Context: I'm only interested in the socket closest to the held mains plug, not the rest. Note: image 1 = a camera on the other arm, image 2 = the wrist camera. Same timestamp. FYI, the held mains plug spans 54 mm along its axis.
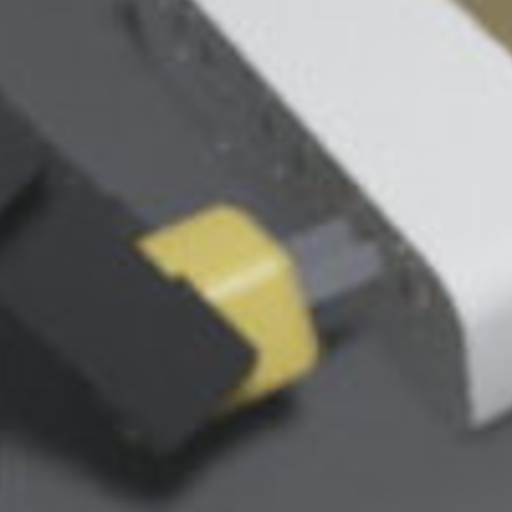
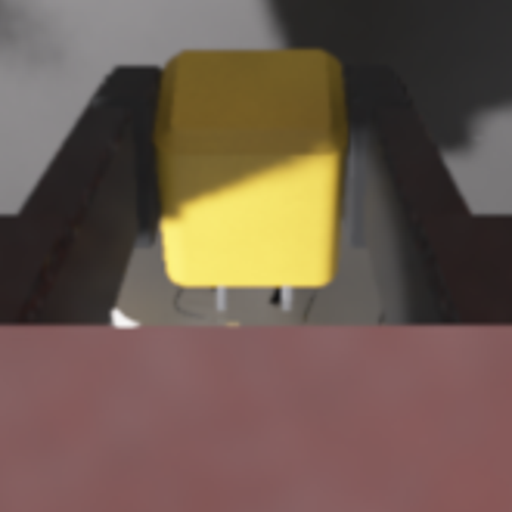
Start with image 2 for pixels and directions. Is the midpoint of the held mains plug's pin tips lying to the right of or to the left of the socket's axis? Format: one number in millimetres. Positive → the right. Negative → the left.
0.6

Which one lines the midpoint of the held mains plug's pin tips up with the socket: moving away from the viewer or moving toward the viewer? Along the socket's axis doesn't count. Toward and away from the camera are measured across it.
away

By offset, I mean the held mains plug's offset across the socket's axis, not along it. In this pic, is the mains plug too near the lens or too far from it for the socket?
Too near

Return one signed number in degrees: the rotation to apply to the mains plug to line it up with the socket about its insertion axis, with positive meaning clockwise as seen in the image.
19

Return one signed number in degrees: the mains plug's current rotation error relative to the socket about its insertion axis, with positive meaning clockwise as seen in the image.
-19
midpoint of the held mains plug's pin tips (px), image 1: [364, 243]
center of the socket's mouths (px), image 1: [387, 264]
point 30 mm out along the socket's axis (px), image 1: [246, 336]
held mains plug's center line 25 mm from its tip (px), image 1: [243, 298]
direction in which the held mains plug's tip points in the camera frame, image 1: [0.88, -0.39, 0.26]
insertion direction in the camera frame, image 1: [0.86, -0.42, 0.30]
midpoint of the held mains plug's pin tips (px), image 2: [254, 297]
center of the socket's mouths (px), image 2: [250, 283]
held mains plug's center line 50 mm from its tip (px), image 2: [251, 107]
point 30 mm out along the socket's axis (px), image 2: [240, 179]
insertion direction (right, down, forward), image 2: [0.05, 0.80, 0.60]
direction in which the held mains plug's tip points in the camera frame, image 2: [0.00, 0.79, 0.62]
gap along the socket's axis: 2.7 mm
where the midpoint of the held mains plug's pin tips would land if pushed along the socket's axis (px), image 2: [255, 306]
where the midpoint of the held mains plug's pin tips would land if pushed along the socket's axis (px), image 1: [377, 237]
